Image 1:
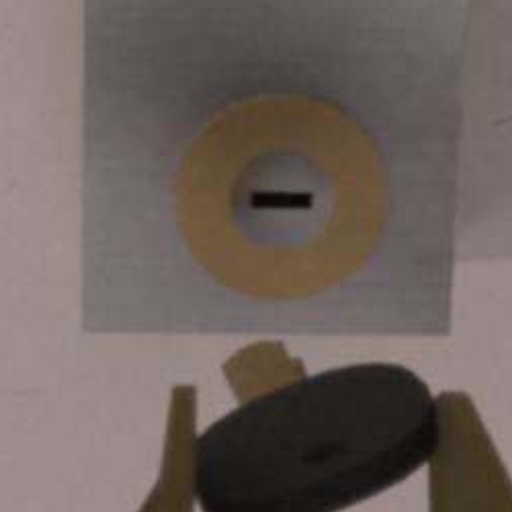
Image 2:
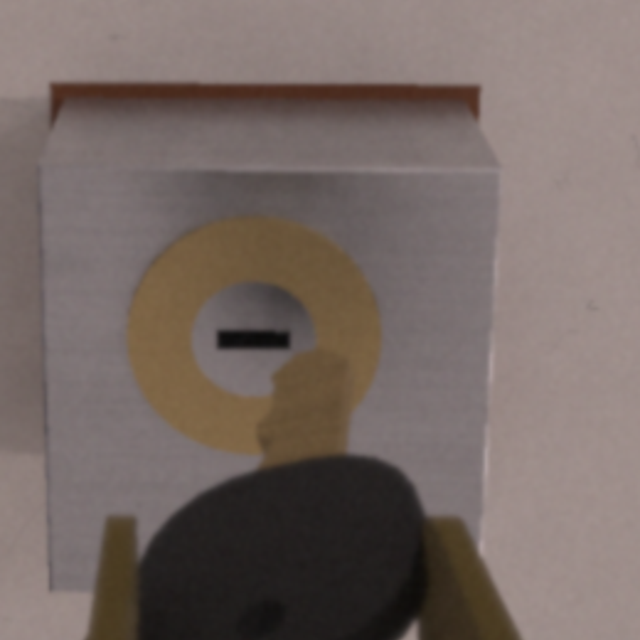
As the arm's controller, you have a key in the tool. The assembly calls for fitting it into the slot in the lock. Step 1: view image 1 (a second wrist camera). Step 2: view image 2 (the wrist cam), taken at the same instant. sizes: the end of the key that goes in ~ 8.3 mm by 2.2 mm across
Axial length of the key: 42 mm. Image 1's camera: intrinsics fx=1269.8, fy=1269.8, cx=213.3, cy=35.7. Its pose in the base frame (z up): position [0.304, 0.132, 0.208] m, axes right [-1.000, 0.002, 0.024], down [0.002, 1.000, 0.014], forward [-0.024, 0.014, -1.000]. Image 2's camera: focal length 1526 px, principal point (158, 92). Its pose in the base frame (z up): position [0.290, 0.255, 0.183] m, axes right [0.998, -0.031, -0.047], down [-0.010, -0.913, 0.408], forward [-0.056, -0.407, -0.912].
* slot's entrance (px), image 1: (281, 200)
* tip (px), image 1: (252, 353)
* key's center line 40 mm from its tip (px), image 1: (338, 481)
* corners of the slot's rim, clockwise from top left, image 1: (250, 191), (312, 192), (312, 208), (250, 208)
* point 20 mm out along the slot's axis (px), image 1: (293, 250)
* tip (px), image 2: (312, 360)
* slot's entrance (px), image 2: (253, 339)
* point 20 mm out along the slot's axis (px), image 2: (255, 419)
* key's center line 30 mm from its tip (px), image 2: (278, 571)
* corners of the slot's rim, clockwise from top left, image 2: (216, 329), (291, 330), (290, 349), (216, 348)
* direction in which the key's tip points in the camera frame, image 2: [0.18, -0.39, 0.90]
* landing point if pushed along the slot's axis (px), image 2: (300, 257)
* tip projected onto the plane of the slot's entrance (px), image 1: (242, 269)
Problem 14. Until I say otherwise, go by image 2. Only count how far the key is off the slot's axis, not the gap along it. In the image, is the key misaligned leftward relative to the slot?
No
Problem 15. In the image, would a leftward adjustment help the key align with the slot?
Yes
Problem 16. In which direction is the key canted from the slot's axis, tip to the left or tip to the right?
right
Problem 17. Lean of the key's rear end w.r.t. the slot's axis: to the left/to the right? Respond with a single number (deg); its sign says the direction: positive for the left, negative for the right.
8
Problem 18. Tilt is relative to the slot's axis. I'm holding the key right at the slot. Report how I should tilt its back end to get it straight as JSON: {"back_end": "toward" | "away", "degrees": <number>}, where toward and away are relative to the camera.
{"back_end": "toward", "degrees": 8}
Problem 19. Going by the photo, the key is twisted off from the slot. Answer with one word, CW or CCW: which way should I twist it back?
CW
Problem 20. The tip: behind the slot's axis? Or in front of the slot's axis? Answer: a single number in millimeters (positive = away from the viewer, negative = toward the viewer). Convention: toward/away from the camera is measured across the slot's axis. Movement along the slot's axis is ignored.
-9.7
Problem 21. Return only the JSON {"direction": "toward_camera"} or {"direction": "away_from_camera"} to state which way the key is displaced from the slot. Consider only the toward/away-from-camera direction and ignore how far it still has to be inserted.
{"direction": "toward_camera"}
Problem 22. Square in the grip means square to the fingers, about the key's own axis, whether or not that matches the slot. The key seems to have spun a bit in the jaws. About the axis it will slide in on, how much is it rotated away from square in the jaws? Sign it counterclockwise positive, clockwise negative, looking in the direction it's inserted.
21°
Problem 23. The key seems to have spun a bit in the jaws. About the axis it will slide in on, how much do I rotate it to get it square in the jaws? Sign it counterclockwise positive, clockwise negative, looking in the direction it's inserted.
-21°
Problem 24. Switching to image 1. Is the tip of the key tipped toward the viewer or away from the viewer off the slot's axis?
away
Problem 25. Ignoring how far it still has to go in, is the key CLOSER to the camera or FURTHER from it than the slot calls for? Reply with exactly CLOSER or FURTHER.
FURTHER
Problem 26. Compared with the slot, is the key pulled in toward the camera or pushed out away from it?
Pushed out
